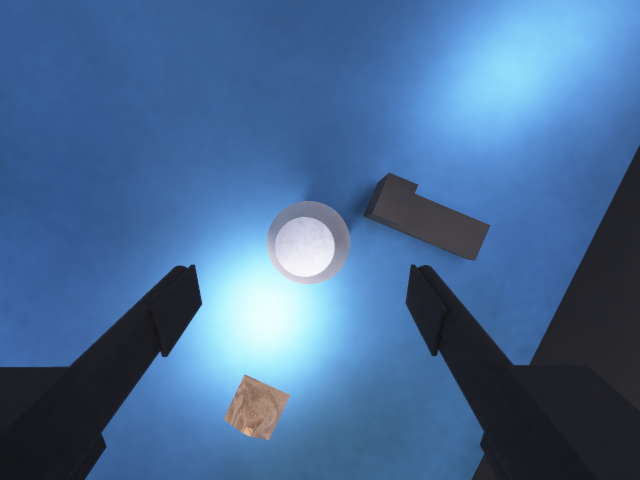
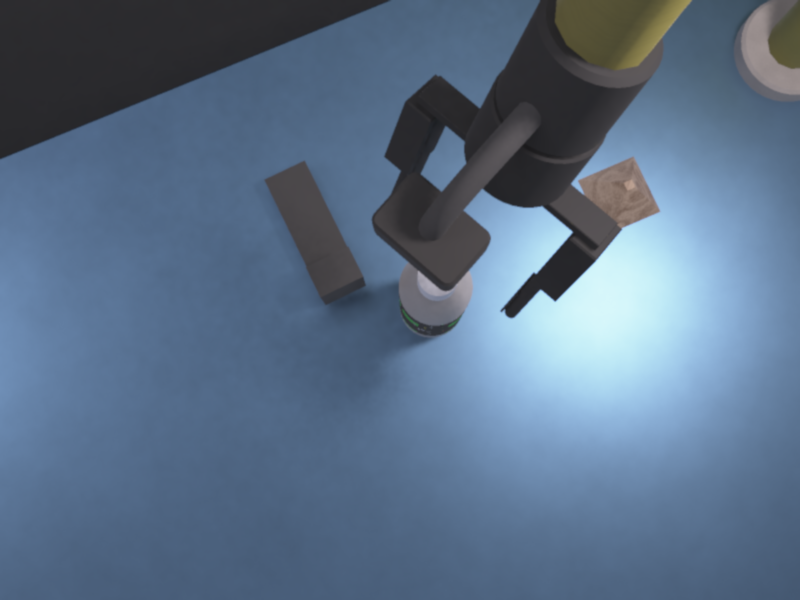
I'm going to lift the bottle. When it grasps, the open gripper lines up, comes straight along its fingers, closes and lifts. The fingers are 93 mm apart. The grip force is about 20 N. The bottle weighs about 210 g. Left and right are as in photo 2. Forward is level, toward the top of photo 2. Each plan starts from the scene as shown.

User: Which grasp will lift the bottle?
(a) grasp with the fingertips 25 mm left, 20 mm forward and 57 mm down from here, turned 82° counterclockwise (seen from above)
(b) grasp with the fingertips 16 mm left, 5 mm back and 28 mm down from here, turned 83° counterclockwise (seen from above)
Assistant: (b)
